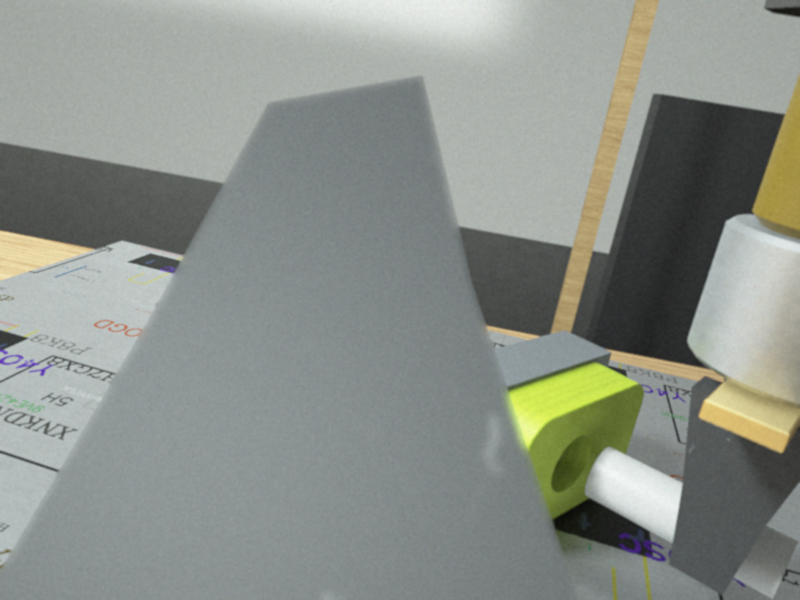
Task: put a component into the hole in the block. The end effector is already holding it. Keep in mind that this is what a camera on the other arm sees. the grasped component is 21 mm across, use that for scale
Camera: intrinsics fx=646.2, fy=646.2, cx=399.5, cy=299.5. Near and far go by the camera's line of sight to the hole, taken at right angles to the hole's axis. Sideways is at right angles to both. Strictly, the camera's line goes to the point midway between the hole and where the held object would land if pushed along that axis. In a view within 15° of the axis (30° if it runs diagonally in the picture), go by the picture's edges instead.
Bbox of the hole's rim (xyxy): [551, 434, 591, 492]
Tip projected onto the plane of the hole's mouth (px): (580, 460)

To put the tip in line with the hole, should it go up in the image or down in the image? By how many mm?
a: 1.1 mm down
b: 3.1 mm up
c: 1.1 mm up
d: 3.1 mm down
d

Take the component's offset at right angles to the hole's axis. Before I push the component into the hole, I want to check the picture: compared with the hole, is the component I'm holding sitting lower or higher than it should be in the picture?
higher
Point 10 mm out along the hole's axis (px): (593, 477)

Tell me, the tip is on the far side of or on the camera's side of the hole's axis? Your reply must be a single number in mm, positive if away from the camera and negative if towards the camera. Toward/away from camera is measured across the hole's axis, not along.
5.3
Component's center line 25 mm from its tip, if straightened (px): (657, 507)
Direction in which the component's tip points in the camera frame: [-0.74, -0.33, 0.58]
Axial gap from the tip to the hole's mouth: 8.5 mm
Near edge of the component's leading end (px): (592, 467)

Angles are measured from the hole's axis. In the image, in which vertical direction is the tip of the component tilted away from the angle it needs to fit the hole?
Down

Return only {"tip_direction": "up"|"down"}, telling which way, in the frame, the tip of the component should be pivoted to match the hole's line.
{"tip_direction": "up"}

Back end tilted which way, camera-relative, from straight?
Away from the camera.

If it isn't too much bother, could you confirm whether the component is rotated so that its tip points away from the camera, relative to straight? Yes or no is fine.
No
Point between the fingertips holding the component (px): (711, 554)
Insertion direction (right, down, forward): [-0.65, -0.36, 0.67]
